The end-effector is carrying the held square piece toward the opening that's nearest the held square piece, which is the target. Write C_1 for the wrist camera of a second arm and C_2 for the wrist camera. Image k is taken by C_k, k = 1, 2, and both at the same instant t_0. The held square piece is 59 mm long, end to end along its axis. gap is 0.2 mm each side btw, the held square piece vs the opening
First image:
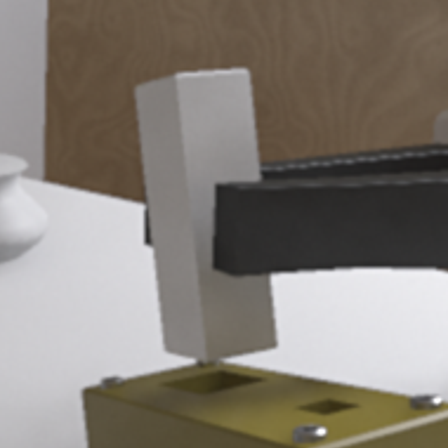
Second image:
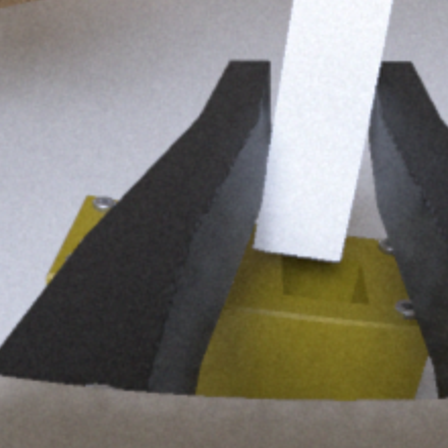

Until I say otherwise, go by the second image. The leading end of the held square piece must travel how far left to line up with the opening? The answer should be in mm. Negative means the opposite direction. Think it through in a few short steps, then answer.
Tip at (297, 237), opening at (324, 277)
Gap along the axis ≈ 8.1 mm
Pushed straight in, it lands at (291, 268)
Its miss has a component of 34.1 px left
Scale that way ≈ 4.63 px/mm
Offset = 34.1 / 4.63 = 7.4 mm
Answer: -7.4
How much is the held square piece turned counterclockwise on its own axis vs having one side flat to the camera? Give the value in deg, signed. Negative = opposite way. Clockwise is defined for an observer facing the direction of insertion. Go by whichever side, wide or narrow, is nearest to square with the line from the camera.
3
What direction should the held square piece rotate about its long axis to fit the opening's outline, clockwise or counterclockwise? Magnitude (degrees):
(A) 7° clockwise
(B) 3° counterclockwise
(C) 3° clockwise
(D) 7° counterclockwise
B
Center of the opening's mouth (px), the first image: (212, 381)
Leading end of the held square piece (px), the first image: (220, 350)
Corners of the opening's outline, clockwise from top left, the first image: (156, 384), (220, 369), (270, 379), (202, 395)
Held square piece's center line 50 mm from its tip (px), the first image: (195, 120)
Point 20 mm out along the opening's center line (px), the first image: (202, 293)
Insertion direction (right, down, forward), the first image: [0.12, 0.99, 0.02]
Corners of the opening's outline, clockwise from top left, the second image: (281, 251), (360, 261), (369, 304), (282, 294)
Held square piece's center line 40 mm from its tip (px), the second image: (329, 59)
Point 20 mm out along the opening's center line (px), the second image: (341, 196)
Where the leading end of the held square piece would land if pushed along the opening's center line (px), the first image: (224, 387)
